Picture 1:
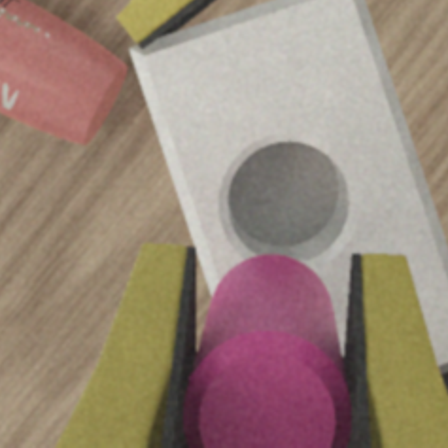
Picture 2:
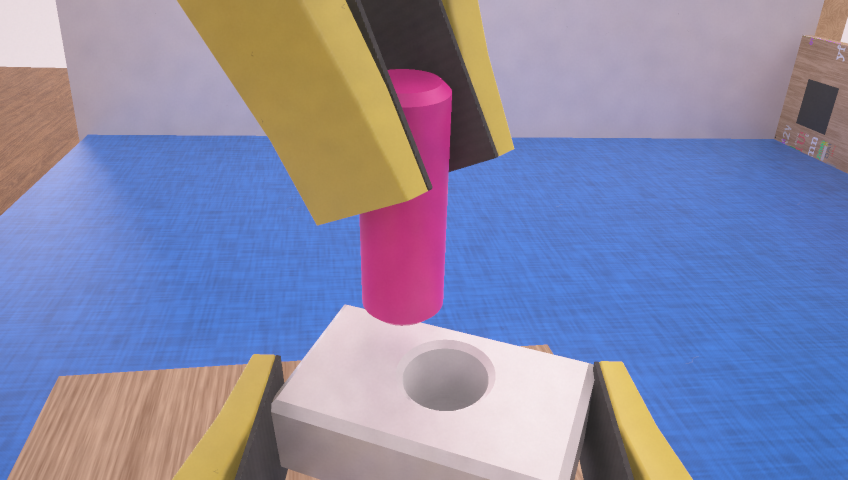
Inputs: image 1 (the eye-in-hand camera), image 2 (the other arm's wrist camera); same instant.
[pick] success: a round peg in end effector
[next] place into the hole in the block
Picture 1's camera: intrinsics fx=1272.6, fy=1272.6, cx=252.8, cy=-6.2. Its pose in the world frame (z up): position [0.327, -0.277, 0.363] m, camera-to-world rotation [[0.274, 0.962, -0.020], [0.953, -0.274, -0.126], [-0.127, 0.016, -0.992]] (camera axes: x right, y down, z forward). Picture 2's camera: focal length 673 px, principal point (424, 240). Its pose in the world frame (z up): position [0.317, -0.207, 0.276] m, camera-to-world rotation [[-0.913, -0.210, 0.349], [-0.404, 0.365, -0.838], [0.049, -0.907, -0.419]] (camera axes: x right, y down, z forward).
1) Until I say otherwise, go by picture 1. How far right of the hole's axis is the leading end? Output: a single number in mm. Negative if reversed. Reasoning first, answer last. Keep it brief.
Leading end at (271, 314), hole at (289, 203)
Gap along the axis ≈ 7.6 mm
Pushed straight in, it lands at (268, 300)
Its miss has a component of 20.7 px left
Scale that way ≈ 8.02 px/mm
Offset = 20.7 / 8.02 = 2.6 mm
Answer: -2.6

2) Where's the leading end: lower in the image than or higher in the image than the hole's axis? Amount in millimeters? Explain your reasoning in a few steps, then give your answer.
Leading end at (271, 314), hole at (289, 203)
Gap along the axis ≈ 7.6 mm
Pushed straight in, it lands at (268, 300)
Its miss has a component of 96.7 px down in the image
Scale that way ≈ 8.07 px/mm
Offset = 96.7 / 8.07 = 12.0 mm
Answer: Lower, 12.0 mm

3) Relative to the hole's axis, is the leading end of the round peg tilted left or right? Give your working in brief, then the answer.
Leading end at (271, 314)
30 mm back along its center line: (268, 382)
If it were straight, that would be at (286, 383)
The difference has a component of 17.9 px left
At about 10.53 px/mm, that's 17.9 / 10.53 = 1.7 mm
Its tail end leans asin(1.7 / 30) = 3° that way, so its leading end points right
Answer: Right

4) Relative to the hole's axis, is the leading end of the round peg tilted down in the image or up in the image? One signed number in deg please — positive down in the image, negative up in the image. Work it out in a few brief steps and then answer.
Leading end at (271, 314)
30 mm back along its center line: (268, 382)
If it were straight, that would be at (286, 383)
The difference has a component of 1.2 px up in the image
At about 10.63 px/mm, that's 1.2 / 10.63 = 0.1 mm
Its tail end leans asin(0.1 / 30) = 0° that way
Answer: 0
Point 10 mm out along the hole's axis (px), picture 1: (294, 215)
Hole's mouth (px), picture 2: (445, 373)
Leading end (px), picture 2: (402, 305)
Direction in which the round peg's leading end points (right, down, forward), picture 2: [-0.02, 0.86, 0.52]
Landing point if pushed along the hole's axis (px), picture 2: (404, 337)

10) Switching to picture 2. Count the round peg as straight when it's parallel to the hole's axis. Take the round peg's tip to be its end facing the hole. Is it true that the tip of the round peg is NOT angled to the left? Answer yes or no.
no
